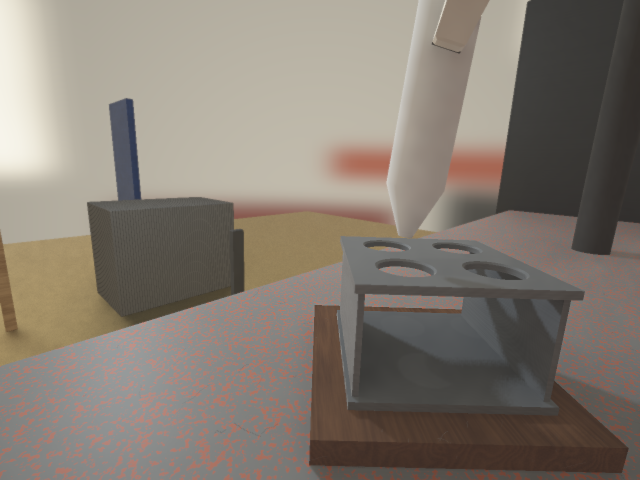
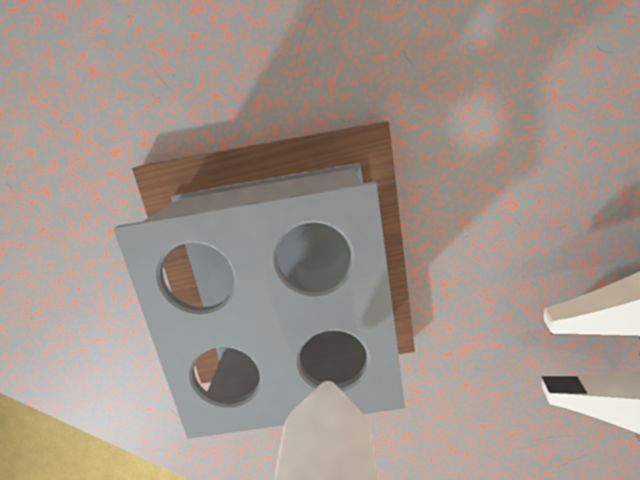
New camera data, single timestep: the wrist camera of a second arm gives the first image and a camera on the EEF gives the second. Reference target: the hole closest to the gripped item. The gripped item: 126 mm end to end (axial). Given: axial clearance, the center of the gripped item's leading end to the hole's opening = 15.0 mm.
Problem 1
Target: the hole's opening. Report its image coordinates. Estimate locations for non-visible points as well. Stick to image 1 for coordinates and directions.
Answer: (405, 267)
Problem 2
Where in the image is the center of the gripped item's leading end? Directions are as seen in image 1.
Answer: (405, 236)
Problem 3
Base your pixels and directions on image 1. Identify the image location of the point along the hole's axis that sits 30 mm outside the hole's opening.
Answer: (410, 206)
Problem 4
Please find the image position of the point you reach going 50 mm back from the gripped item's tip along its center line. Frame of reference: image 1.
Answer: (425, 131)
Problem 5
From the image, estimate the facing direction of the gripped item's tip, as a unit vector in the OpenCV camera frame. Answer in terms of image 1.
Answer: [-0.14, 0.97, 0.19]
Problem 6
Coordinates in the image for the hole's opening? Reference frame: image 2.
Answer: (333, 361)
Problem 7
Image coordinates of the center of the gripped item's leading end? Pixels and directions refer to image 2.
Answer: (328, 389)
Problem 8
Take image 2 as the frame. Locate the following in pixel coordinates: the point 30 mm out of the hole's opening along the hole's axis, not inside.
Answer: (336, 417)
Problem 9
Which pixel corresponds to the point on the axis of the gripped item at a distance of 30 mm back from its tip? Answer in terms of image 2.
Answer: (326, 450)
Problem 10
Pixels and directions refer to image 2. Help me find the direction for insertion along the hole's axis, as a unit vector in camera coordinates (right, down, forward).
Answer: [0.00, -0.31, 0.95]
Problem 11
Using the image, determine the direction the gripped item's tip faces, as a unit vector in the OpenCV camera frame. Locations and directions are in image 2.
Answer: [0.03, -0.21, 0.98]
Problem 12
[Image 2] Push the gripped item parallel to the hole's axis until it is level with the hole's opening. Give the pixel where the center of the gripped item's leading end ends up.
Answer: (327, 364)
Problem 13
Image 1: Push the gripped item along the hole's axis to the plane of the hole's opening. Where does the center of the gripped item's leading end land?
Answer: (402, 265)
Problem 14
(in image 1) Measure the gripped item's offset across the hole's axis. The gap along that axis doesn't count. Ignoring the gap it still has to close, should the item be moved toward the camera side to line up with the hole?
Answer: Yes
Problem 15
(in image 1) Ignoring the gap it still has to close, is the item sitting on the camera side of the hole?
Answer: No
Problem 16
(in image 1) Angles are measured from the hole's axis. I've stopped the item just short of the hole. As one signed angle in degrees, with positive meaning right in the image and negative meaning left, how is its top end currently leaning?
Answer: 6°
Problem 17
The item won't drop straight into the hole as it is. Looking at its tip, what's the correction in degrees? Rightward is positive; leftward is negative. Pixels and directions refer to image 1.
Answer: +6°
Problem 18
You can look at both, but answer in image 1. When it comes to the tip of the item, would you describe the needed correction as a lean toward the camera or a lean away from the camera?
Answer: Away
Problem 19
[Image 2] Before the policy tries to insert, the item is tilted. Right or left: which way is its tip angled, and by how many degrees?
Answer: Right, 2 degrees
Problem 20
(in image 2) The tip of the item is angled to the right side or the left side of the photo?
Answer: It is angled to the right side.
